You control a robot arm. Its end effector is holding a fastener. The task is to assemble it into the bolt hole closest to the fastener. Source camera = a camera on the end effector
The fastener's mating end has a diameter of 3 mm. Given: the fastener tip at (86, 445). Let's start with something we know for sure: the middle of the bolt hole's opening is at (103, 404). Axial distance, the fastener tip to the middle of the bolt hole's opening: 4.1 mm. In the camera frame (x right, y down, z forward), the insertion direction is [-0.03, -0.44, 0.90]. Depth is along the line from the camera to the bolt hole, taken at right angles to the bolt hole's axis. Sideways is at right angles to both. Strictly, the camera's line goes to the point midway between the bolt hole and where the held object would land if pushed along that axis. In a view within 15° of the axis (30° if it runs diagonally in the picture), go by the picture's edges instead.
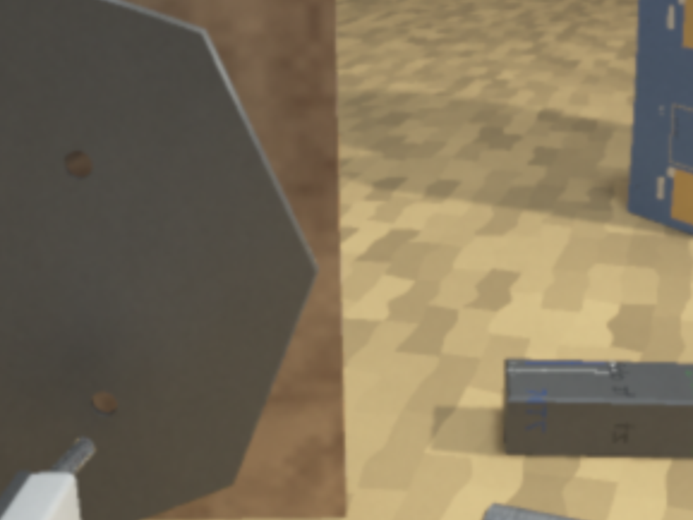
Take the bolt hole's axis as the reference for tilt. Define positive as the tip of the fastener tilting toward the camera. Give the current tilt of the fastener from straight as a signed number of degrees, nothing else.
12.7

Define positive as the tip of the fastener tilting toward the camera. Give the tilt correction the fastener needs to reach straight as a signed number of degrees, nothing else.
-12.7

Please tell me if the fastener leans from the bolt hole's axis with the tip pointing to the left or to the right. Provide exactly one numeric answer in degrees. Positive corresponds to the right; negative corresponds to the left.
13.9

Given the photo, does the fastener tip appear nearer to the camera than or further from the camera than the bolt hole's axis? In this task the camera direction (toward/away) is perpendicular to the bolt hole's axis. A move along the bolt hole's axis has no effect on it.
further

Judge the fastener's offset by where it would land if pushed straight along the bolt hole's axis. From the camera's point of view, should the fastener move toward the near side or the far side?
Toward the near side.
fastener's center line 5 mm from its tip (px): (68, 465)
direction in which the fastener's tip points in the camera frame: [0.29, -0.49, 0.82]
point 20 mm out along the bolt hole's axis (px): (73, 475)
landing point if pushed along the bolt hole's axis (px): (92, 432)
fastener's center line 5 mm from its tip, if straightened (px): (78, 463)
